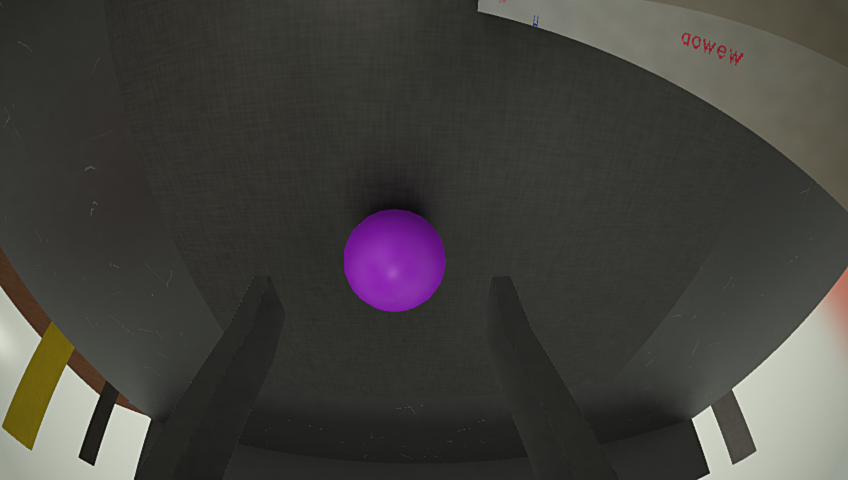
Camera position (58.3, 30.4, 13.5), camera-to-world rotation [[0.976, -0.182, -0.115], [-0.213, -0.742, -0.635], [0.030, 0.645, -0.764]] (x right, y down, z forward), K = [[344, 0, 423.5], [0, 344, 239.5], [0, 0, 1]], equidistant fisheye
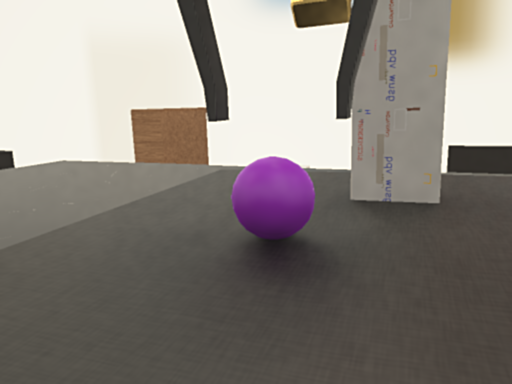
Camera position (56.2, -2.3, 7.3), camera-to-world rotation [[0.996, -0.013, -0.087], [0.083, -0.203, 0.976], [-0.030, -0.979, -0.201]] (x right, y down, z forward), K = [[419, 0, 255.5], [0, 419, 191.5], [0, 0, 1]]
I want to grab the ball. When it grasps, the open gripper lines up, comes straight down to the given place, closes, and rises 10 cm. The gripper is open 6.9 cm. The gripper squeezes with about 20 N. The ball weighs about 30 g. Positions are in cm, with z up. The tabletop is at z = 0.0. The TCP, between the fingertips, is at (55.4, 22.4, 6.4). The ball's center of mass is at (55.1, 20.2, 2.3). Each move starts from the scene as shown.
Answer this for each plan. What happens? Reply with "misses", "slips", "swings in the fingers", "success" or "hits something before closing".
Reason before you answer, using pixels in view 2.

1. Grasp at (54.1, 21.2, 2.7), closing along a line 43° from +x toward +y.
Open fingertips: (205, 195) and (300, 178)
Their height above the table: 2.7 cm
Way in: clear.
The fingers overlap it by 1.8 cm from their tips.
Width at the pads: 4.2 cm
Once gripped, the pads press on it about 15° from head-on.
Weight: about 30 g
Center of mass: (273, 197), 1.3 cm horizontally from the middle of where it's gripped
The pads can hold that.
Answer: success

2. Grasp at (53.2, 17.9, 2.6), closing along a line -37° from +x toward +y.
Open fingertips: (189, 192) and (288, 210)
Their height above the table: 2.6 cm
Way in: clear.
The fingers overlap it by 0.8 cm from their tips.
They meet a corner or a slope.
That's too steep for friction to hold.
Answer: slips
